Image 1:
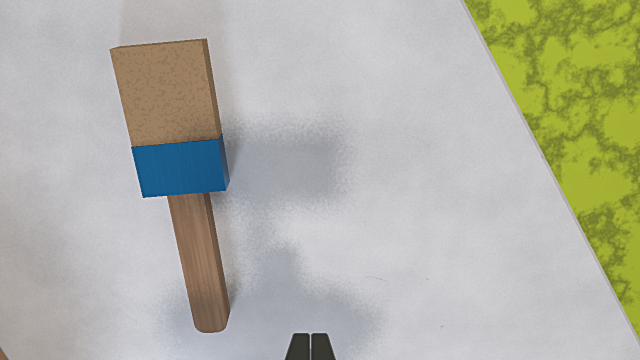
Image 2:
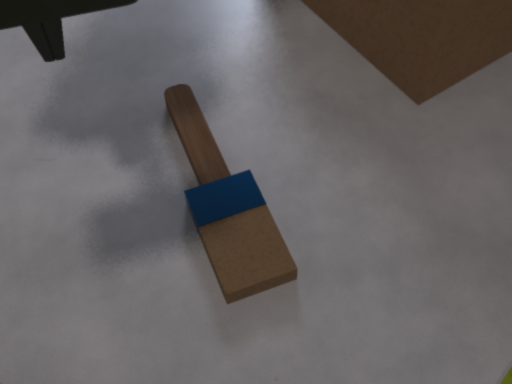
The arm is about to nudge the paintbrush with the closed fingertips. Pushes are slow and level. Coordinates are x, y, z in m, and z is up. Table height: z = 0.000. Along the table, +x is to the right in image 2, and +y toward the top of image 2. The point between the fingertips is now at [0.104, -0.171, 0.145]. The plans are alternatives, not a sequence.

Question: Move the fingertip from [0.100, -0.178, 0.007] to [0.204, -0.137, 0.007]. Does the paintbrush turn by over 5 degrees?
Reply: Yes

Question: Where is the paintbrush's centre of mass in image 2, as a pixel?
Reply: [221, 194]

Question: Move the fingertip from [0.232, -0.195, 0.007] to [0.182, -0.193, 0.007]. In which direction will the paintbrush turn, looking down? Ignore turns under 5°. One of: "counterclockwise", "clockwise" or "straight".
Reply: clockwise

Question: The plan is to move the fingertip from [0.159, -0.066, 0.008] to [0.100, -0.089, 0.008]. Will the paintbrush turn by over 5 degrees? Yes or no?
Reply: Yes

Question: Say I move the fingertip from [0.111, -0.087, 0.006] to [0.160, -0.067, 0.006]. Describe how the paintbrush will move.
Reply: It slides, and turns clockwise by about 25° (seen from above).

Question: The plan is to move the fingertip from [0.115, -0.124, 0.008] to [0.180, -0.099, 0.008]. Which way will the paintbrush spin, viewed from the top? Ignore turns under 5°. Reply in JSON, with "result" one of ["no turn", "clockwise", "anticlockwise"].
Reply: {"result": "clockwise"}

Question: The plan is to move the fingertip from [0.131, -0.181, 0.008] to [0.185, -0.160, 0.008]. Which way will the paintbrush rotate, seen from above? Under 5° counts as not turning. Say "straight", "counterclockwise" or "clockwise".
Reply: counterclockwise

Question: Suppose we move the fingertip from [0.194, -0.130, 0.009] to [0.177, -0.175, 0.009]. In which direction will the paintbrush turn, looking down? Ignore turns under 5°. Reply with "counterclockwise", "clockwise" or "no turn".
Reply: clockwise

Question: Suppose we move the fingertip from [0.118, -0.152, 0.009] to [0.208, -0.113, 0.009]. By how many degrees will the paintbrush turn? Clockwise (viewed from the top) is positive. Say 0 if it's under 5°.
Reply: 44

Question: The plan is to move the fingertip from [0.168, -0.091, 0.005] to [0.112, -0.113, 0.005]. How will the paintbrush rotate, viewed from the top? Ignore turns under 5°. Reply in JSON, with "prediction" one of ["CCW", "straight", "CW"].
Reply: {"prediction": "CCW"}
